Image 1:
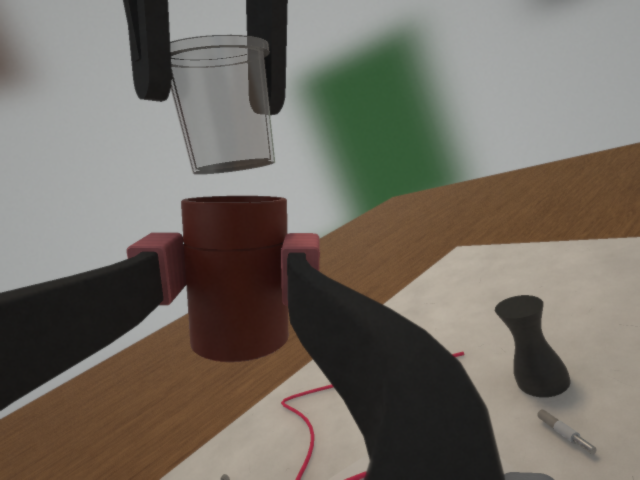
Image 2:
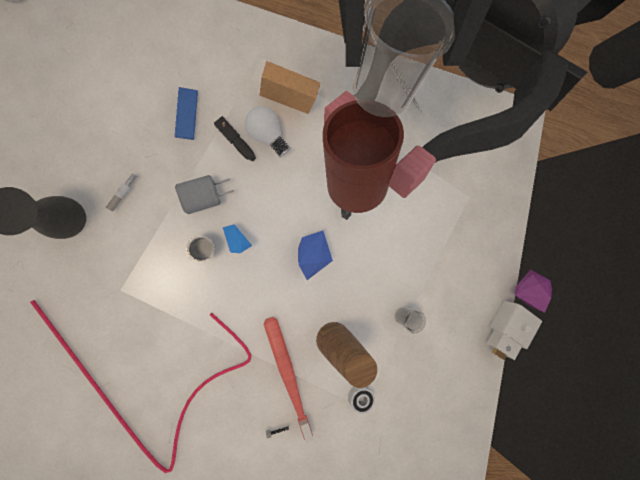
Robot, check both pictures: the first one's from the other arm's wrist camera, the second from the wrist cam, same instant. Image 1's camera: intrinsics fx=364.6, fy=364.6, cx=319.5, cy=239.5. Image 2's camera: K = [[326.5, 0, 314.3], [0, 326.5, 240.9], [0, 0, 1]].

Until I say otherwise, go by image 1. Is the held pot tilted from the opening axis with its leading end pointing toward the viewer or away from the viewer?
Away
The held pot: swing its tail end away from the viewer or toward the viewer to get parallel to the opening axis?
Away
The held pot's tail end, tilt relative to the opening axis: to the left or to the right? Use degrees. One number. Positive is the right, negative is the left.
-8
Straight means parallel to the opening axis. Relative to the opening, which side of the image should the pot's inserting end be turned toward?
Left
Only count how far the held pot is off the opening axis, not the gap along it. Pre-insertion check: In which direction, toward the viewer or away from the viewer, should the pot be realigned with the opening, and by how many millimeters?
Away from the viewer, 13.2 mm
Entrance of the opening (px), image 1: (235, 198)
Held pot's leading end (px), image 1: (234, 167)
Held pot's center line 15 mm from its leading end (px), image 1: (224, 109)
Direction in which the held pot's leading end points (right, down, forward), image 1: [0.11, 0.95, 0.30]
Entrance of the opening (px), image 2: (362, 133)
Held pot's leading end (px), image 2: (382, 91)
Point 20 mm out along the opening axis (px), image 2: (366, 98)
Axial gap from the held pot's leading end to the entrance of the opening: 9.6 mm
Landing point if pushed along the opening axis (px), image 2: (379, 108)
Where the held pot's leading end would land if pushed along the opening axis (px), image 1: (236, 202)
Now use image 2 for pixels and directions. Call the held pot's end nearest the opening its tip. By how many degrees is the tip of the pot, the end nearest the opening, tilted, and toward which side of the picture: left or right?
10° to the left
